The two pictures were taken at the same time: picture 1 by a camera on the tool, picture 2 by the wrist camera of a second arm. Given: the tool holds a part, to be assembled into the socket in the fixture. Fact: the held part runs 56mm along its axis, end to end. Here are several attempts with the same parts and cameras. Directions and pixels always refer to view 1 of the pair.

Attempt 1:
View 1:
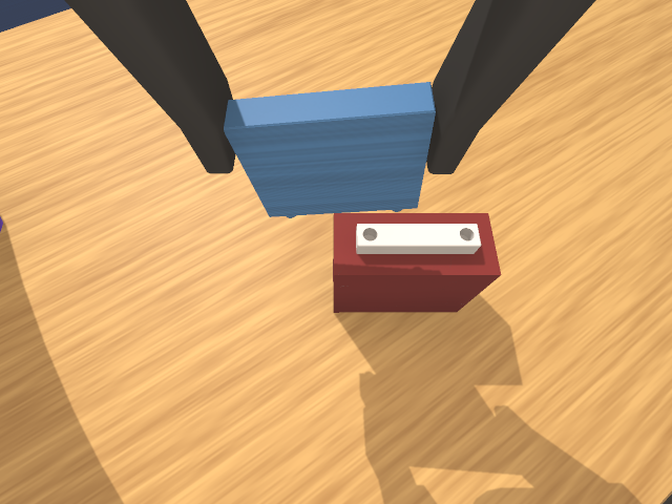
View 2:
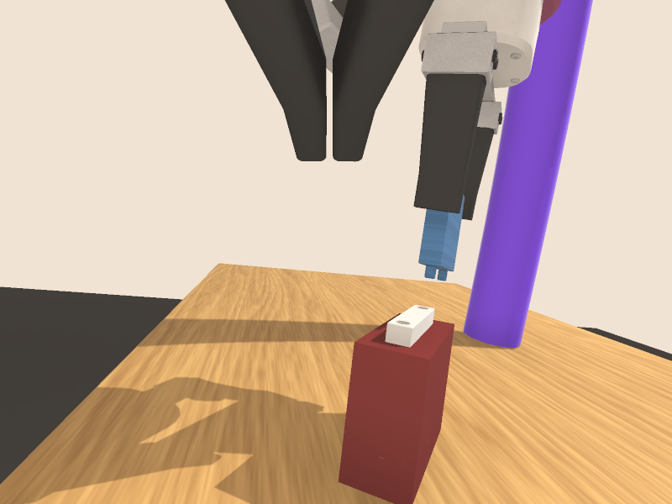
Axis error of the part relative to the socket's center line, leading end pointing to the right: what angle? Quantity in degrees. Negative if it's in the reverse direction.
+6
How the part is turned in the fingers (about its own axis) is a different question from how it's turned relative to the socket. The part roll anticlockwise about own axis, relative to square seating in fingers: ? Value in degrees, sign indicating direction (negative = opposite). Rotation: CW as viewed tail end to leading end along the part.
0
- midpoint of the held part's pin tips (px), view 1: (343, 210)
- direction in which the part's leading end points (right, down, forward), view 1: [0.10, 0.41, 0.91]

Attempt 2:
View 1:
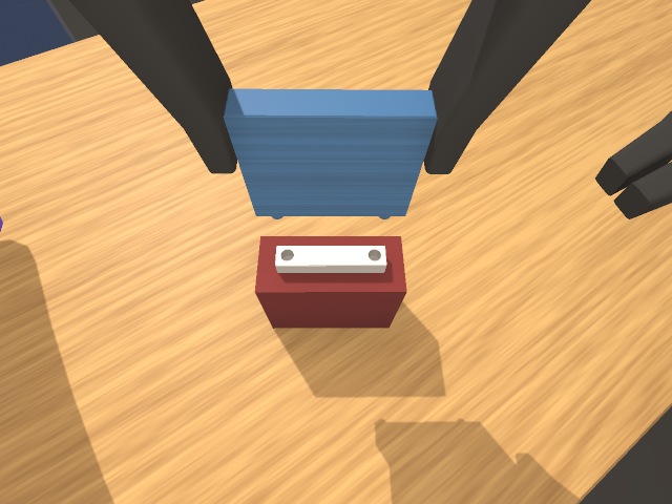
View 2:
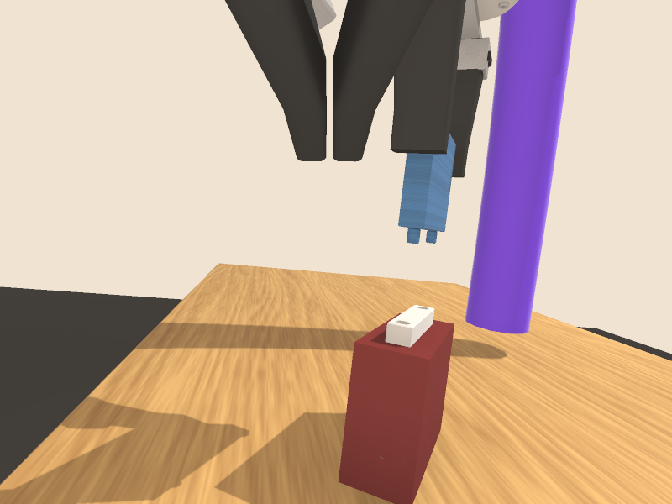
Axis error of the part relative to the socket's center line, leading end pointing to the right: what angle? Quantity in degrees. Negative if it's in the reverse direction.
0
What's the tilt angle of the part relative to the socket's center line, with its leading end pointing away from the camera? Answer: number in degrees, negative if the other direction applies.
0
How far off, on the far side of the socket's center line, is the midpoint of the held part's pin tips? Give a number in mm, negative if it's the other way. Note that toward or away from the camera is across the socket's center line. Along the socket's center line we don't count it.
0.0
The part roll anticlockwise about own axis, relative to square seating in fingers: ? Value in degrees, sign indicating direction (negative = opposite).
0
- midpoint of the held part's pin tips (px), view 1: (331, 214)
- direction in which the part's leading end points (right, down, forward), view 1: [-0.01, 0.46, 0.89]

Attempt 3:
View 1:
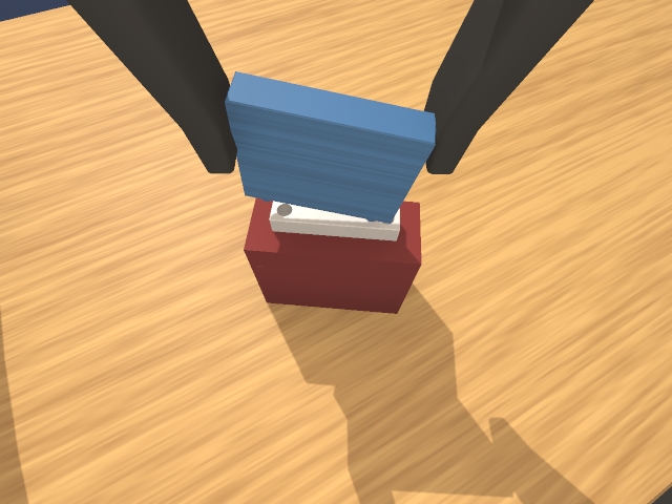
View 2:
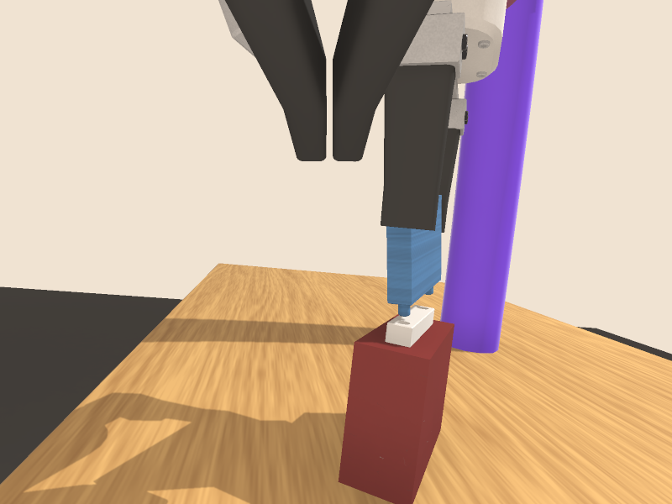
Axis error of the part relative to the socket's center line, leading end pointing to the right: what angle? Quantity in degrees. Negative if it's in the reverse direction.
-6
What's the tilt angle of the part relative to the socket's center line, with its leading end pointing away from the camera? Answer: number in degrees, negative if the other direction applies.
+6
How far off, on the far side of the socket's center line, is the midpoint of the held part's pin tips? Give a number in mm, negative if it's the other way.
+0.5
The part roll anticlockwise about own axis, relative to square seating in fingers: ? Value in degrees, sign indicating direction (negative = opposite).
-9
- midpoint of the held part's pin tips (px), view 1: (319, 206)
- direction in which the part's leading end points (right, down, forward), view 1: [-0.12, 0.37, 0.92]

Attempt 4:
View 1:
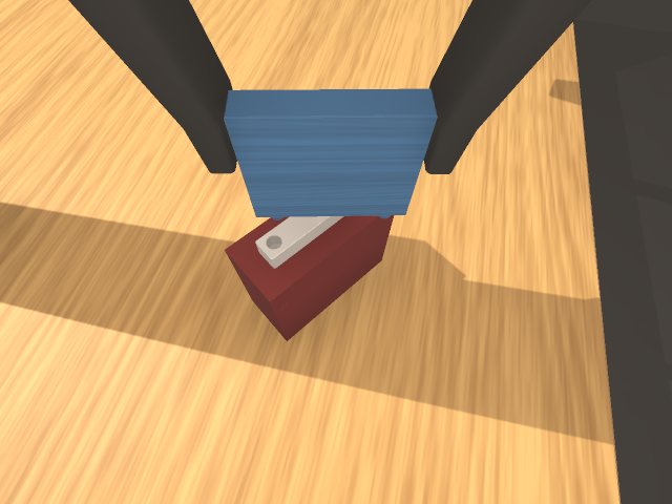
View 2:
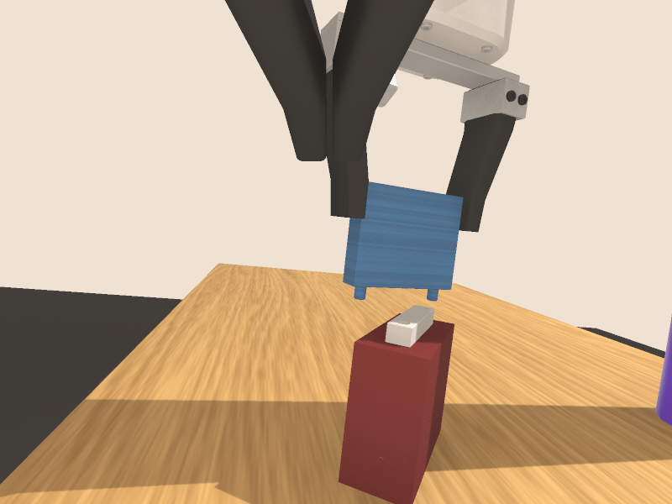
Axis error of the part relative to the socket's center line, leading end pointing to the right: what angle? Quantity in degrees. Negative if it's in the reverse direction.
0
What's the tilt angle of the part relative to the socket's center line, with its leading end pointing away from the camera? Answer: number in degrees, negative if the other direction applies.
0
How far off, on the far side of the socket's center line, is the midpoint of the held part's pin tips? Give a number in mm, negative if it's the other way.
-5.4
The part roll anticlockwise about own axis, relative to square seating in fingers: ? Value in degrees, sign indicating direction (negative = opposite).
+1
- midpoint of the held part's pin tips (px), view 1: (331, 214)
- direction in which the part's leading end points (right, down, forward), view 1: [-0.01, 0.46, 0.89]

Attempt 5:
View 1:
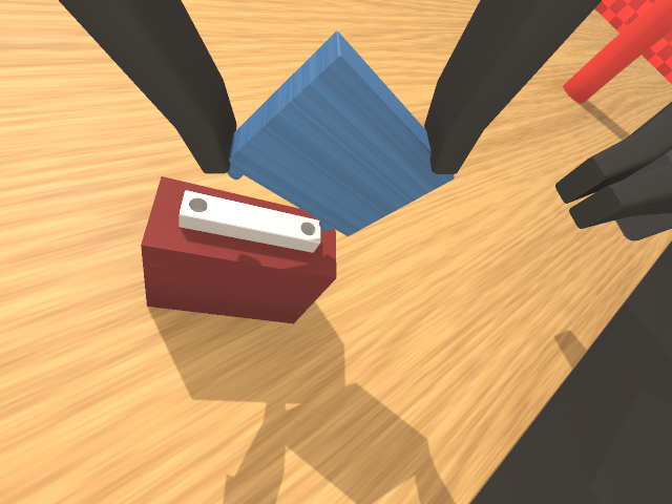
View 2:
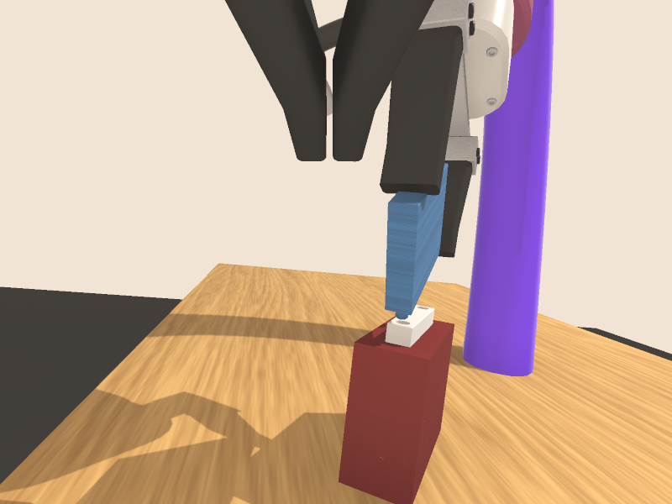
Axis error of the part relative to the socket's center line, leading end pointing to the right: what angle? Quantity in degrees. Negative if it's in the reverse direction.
-23
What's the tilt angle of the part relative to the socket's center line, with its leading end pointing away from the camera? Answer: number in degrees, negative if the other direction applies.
-9
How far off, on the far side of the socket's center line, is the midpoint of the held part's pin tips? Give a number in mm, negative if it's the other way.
+2.1
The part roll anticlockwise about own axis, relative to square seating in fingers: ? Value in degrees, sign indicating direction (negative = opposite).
+3
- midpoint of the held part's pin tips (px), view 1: (282, 202)
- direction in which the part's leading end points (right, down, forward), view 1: [-0.74, 0.38, 0.56]
